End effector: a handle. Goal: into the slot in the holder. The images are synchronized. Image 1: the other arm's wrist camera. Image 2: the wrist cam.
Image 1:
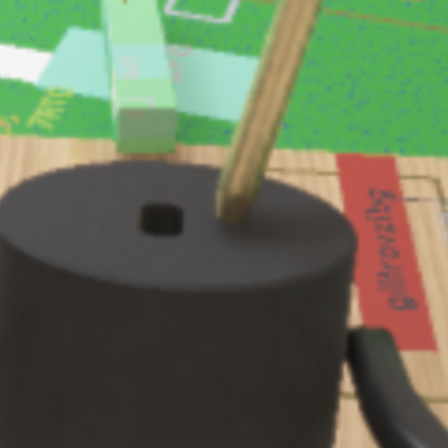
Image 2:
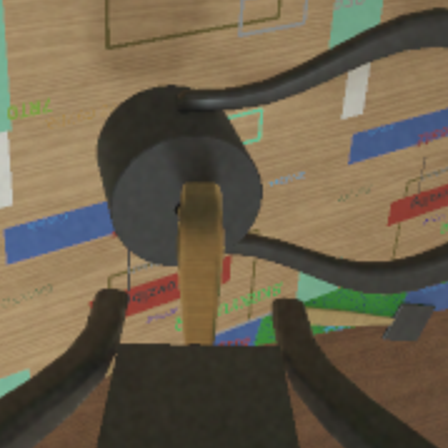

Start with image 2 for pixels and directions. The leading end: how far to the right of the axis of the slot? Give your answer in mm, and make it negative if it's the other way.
4.4
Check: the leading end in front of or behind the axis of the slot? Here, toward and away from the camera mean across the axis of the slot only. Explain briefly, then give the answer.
Image 2: leading end at (201, 186), slot at (195, 208)
Image 1: leading end at (227, 219), slot at (161, 219)
Let g be the gap along the axis, d the offset away from image 2's camera, and s the offset to the right in image 2
s ≈ 4.4 mm
In image 2 it looks -5.7 mm out along the axis: 0.57 g + 0.82 d - 0.01 s = -5.7
In image 1 it looks 0.6 mm out along the axis: 0.94 g - 0.13 d - 0.31 s = 0.6
Solving: g = 1.0 mm, d = -7.6 mm
Answer: in front
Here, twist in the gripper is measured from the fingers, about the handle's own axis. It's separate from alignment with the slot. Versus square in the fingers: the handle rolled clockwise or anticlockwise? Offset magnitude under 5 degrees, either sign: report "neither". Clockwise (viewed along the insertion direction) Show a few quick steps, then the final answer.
Across its leading end, its midline runs from (189, 186) to (212, 186)
Square in the fingers, that would run from (189, 186) to (212, 187)
So it's rolled about 2° anticlockwise
Answer: neither
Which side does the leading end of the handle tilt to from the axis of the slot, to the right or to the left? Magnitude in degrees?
right, 7 degrees
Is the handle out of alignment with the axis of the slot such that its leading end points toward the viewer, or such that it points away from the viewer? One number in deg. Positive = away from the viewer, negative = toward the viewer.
19
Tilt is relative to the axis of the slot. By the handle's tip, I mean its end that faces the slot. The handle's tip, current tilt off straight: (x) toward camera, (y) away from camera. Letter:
y
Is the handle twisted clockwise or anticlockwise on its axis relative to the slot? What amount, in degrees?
anticlockwise, 1 degree
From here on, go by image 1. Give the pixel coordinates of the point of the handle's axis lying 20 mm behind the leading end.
(274, 77)
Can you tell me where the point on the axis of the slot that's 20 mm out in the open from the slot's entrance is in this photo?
(172, 75)
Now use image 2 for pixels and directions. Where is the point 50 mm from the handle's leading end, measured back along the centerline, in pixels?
(200, 240)
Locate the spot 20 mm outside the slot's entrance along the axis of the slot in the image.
(209, 243)
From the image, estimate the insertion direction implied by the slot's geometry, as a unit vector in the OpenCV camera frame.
[-0.20, -0.46, 0.86]
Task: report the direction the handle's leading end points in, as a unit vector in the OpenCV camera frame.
[0.02, -0.23, 0.97]
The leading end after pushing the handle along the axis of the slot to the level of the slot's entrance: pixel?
(200, 184)
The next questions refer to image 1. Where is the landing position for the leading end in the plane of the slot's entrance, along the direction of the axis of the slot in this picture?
(226, 227)
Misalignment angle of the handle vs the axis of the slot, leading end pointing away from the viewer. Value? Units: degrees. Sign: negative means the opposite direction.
-14
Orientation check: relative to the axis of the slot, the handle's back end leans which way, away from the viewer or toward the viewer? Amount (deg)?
away, 14 degrees
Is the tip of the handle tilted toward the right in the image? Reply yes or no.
no
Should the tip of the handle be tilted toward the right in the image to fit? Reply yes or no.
yes
